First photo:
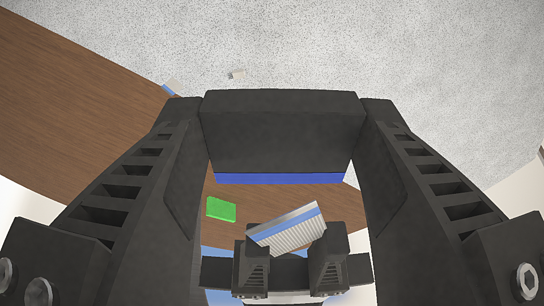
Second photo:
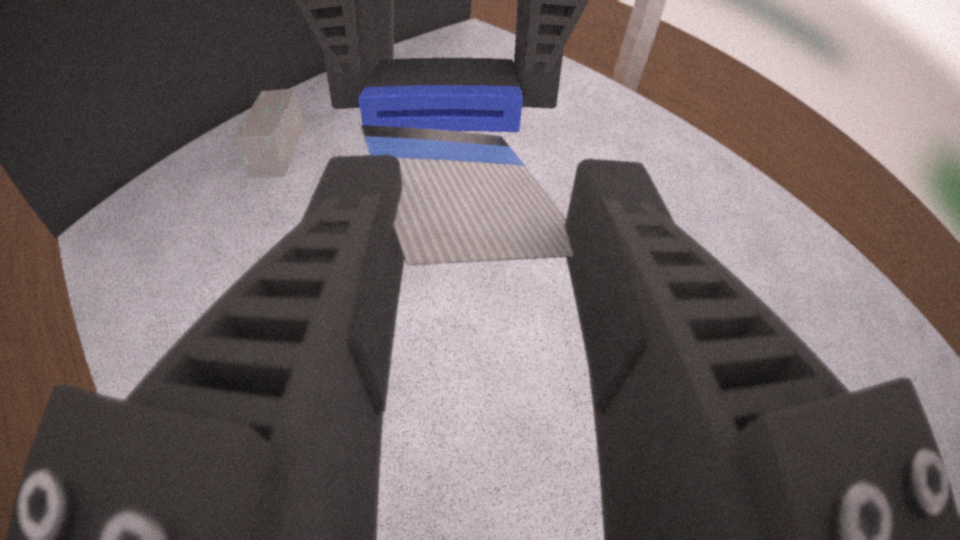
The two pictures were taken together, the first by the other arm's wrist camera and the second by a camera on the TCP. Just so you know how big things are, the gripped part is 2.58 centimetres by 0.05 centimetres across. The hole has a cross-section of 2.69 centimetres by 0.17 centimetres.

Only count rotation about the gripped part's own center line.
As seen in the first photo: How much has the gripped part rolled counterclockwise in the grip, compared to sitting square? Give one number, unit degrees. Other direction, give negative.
+17
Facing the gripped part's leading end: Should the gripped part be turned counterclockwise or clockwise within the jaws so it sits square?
clockwise
